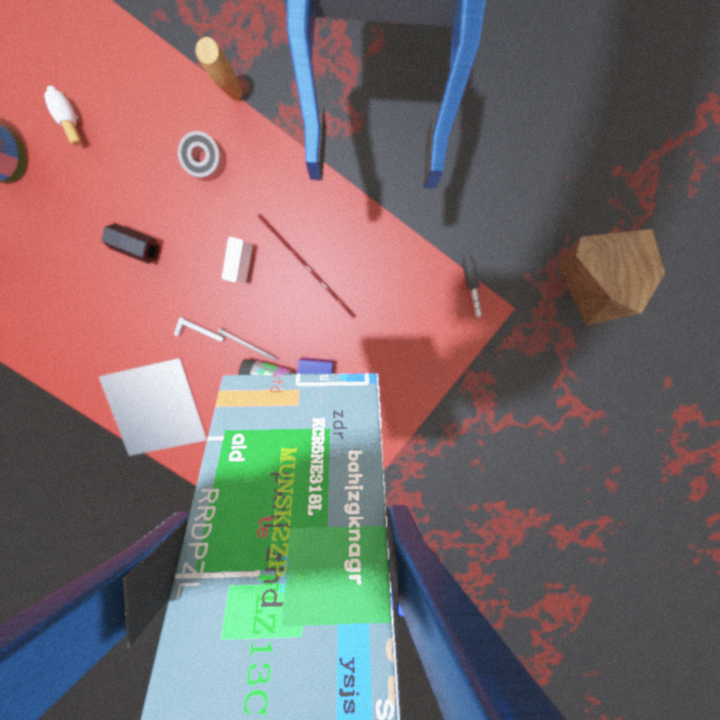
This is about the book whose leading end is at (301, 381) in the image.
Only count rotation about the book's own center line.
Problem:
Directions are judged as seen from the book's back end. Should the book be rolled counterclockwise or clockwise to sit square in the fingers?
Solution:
Counterclockwise
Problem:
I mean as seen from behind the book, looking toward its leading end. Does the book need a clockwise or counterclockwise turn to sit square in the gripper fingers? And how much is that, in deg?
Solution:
Counterclockwise, 3 deg
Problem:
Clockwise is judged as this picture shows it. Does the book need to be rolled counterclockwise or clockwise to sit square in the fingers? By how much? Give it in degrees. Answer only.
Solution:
Counterclockwise, 3 deg
